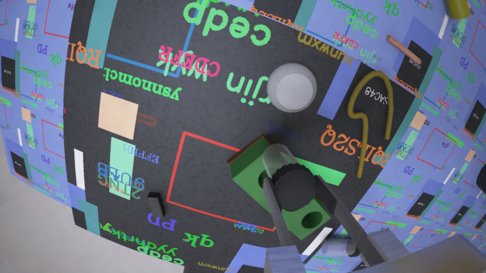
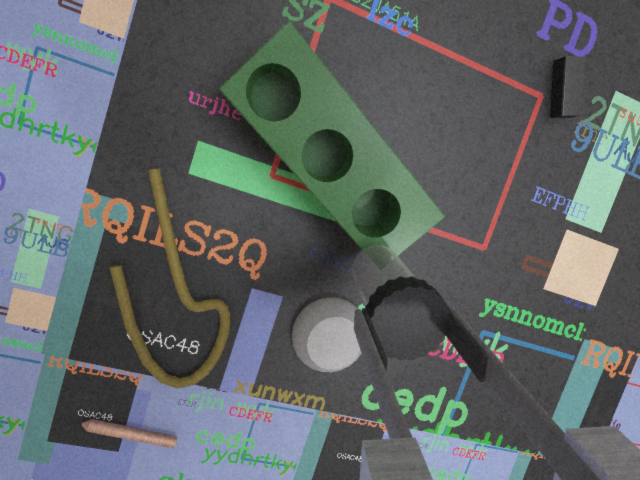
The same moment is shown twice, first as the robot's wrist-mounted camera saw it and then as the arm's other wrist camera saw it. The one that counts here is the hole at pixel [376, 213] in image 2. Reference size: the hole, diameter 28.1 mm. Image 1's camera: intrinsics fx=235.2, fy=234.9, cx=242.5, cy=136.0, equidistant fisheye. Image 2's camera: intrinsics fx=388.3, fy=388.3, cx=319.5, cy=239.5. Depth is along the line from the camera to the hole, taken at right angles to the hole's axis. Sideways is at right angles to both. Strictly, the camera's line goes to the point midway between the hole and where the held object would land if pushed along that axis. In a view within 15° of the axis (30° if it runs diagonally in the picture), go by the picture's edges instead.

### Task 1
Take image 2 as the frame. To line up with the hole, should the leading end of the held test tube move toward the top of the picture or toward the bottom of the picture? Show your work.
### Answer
Tip at (375, 267), hole at (376, 213)
Gap along the axis ≈ 7.9 mm
Pushed straight in, it lands at (372, 262)
Its miss has a component of 49.3 px toward the bottom of the picture
Scale that way ≈ 1.68 px/mm
Offset = 49.3 / 1.68 = 29.3 mm
Final answer: Up
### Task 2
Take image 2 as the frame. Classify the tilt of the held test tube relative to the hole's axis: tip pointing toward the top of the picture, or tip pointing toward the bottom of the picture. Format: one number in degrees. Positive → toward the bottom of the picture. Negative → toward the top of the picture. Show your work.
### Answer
Tip at (375, 267)
50 mm back along its center line: (401, 309)
If it were straight, that would be at (398, 305)
The difference has a component of 4.2 px toward the bottom of the picture
At about 2.08 px/mm, that's 4.2 / 2.08 = 2.0 mm
Its rear end leans asin(2.0 / 50) = 2° that way, so its tip points toward the top of the picture
Final answer: -2
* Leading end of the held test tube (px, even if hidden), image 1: (276, 156)
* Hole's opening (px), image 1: (271, 179)
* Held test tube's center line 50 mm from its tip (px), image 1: (290, 182)
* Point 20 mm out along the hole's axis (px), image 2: (384, 221)
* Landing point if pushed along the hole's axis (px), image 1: (274, 153)
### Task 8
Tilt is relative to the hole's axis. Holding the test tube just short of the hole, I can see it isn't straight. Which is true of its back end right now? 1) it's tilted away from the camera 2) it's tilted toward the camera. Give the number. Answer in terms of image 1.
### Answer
2
